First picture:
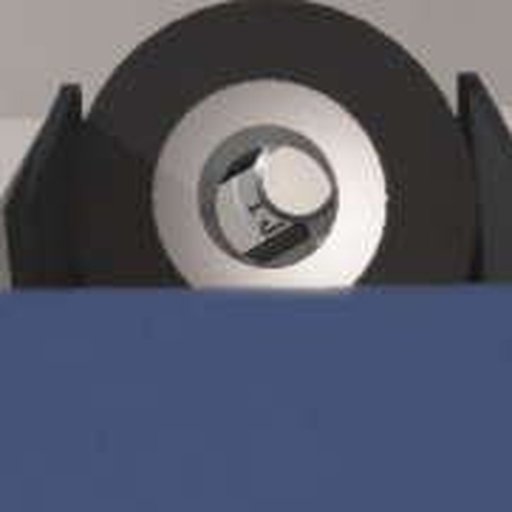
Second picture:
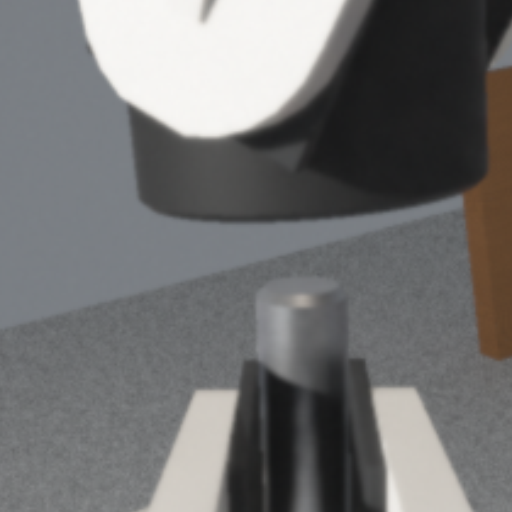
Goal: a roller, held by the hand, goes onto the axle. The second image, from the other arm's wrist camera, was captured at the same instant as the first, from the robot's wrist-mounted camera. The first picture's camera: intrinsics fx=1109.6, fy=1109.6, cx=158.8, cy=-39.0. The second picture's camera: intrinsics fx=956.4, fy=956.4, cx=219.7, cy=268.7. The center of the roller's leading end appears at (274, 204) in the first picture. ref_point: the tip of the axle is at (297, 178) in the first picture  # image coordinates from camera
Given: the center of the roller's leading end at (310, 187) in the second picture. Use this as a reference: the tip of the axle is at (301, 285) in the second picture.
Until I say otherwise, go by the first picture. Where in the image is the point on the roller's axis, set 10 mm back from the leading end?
(271, 200)
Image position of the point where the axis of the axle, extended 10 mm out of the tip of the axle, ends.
(300, 176)
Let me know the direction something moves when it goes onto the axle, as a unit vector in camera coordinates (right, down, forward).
[0.10, 0.21, 0.97]
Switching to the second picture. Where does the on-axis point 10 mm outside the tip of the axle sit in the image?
(299, 188)
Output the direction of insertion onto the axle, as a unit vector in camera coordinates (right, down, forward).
[0.04, 0.97, 0.24]
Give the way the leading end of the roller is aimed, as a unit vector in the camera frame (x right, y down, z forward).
[0.09, 0.97, 0.24]
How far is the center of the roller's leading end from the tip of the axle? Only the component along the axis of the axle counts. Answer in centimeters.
1.06 cm
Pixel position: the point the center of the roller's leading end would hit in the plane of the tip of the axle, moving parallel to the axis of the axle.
(312, 294)
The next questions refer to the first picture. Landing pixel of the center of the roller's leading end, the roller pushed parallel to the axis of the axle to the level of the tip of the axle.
(274, 204)
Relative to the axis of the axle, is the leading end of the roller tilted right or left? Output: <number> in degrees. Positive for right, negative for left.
2
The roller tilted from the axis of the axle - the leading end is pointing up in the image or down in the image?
down
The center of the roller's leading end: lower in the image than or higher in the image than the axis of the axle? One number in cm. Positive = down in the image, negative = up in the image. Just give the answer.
0.27
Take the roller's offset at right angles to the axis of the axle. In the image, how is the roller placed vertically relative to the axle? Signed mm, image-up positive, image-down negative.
-2.7 mm
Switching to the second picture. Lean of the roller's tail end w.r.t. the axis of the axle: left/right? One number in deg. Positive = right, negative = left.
-3
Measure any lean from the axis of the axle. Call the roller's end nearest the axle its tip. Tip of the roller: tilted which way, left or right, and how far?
3° to the right
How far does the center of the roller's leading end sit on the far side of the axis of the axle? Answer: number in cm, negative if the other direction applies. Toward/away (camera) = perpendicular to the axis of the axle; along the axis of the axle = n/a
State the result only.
-0.35
